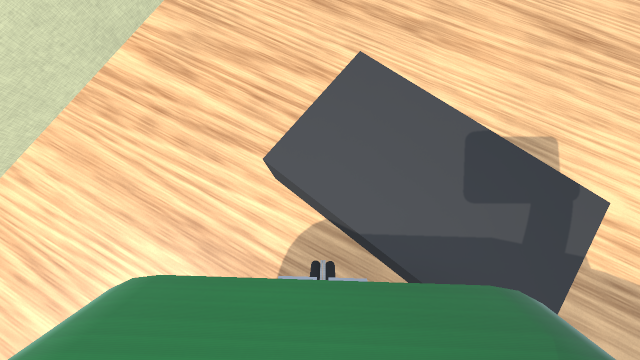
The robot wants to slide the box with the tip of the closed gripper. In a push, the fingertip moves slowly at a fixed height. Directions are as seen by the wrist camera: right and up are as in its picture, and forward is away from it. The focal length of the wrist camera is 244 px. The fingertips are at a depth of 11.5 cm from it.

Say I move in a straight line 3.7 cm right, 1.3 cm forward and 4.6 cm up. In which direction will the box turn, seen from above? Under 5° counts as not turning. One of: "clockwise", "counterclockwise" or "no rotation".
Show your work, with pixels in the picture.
The push goes from (322, 276) to (392, 179).
In the picture, it goes mostly up.
The center of mass is at (416, 189).
The push's line passes left of the center of mass.
Pushing up, left of the center of mass, turns it clockwise.
Answer: clockwise

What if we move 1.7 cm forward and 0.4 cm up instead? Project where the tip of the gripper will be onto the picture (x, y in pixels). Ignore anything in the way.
(322, 256)

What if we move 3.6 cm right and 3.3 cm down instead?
(399, 347)

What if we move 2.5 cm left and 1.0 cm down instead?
(270, 298)
